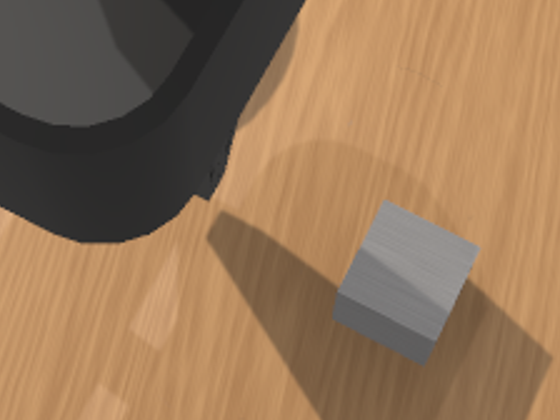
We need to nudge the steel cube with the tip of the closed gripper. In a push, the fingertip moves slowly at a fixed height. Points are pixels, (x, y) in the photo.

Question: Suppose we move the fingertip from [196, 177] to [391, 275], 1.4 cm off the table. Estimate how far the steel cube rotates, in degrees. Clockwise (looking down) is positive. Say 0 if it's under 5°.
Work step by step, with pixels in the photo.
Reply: In the photo, it goes mostly right.
The center of mass is at [404, 283].
The push's line passes through the center of mass.
Pushing right, through the center of mass, slides it with almost no turn.
Answer: 0
